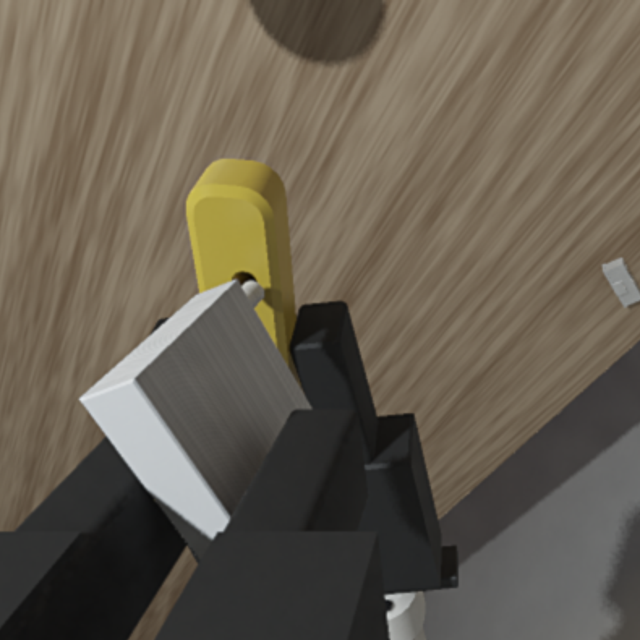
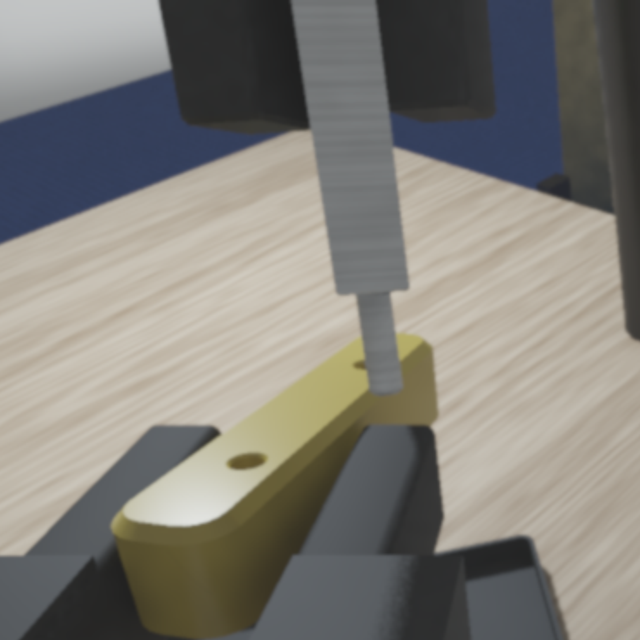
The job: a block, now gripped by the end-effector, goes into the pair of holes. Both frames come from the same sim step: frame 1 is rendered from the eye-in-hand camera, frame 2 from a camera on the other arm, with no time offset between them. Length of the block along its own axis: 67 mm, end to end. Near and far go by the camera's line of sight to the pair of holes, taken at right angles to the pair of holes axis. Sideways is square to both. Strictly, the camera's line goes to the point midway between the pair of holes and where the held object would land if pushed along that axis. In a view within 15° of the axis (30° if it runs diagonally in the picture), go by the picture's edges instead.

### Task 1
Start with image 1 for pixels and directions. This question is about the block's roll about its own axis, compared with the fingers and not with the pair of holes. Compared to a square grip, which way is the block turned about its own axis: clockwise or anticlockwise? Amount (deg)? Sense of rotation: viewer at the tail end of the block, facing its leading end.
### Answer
Anticlockwise, 21°

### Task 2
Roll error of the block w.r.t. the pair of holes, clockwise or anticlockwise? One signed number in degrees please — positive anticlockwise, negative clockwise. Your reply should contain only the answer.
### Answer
27

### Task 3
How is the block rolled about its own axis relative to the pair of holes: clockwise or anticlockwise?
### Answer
Anticlockwise

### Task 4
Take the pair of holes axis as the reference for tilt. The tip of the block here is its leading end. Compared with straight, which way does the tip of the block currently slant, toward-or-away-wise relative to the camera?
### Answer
Away from the camera

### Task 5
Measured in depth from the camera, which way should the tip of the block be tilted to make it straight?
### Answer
Toward the camera

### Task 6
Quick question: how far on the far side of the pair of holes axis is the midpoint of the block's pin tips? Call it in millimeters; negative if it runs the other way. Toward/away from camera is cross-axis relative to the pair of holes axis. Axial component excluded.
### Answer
-6

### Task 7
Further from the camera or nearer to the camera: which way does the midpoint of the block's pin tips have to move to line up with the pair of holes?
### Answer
Further

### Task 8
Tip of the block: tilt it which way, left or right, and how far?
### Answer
8° to the left

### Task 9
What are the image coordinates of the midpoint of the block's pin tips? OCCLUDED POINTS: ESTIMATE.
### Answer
(301, 373)

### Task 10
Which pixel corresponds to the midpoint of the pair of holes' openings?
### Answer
(255, 363)

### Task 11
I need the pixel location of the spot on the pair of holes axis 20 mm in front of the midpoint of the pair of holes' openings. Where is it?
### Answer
(239, 410)

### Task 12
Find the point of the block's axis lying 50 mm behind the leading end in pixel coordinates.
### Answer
(237, 480)

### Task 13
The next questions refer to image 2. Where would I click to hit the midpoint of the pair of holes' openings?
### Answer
(315, 406)

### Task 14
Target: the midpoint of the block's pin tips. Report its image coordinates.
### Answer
(381, 368)

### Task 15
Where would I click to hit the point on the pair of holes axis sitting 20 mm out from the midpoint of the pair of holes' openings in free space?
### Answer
(297, 297)

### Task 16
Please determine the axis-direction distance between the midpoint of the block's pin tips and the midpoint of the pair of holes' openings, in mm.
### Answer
7 mm

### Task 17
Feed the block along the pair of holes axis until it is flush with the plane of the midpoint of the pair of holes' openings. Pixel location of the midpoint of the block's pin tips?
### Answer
(386, 406)

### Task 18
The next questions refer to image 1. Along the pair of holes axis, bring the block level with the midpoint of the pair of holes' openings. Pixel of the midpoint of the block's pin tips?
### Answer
(305, 357)
